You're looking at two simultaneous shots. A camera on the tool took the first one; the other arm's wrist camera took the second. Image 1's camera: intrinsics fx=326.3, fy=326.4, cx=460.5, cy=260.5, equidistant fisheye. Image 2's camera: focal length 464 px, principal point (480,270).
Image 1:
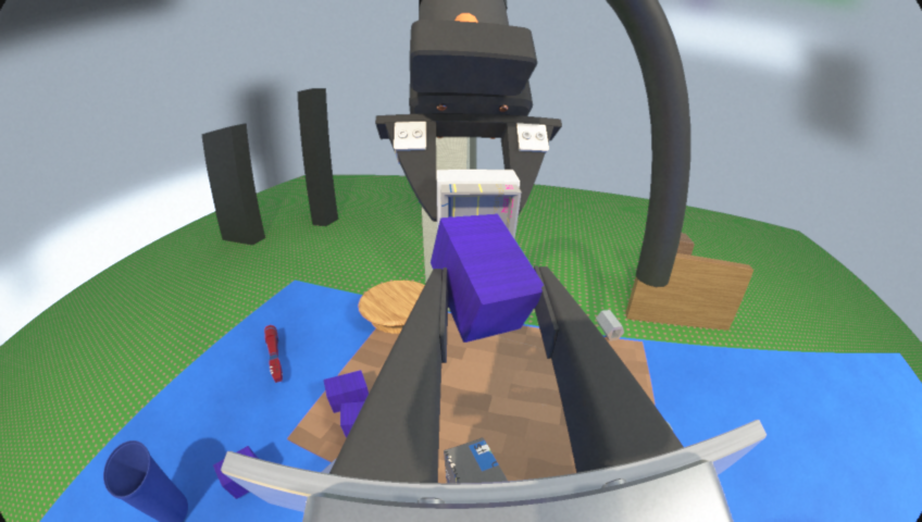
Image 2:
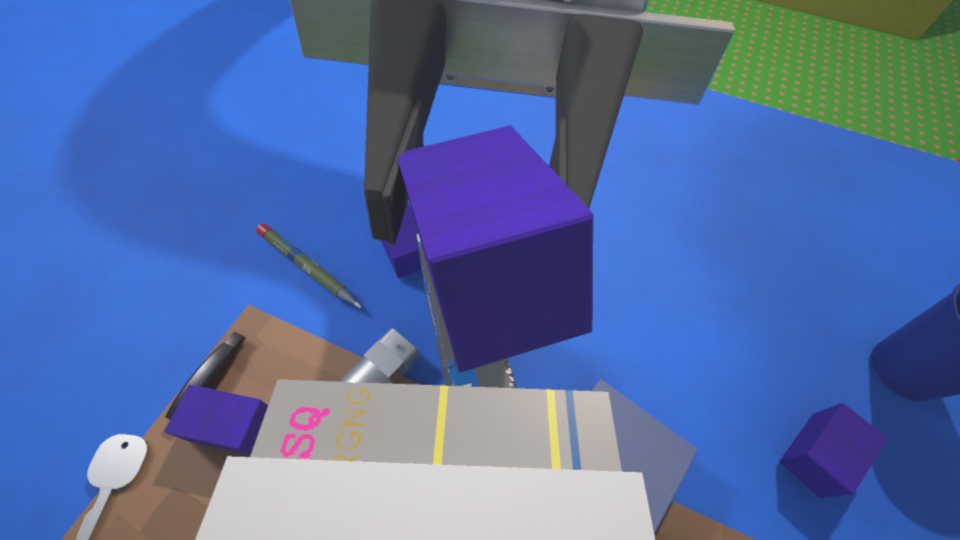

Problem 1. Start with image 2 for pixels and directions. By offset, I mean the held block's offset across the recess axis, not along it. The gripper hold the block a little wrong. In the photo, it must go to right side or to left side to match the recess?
Left side
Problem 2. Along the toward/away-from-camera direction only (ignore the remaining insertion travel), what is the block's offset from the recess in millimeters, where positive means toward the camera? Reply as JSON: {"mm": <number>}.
{"mm": 7}
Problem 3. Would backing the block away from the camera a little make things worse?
No
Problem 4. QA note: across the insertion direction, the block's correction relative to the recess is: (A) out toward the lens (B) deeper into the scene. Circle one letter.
B
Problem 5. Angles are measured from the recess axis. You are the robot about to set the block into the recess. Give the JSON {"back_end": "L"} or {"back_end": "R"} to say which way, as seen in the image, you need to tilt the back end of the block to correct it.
{"back_end": "R"}
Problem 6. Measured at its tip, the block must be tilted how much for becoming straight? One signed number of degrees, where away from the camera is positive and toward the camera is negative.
+12°
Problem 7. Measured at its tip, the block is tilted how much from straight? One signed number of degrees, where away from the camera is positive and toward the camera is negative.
-12°
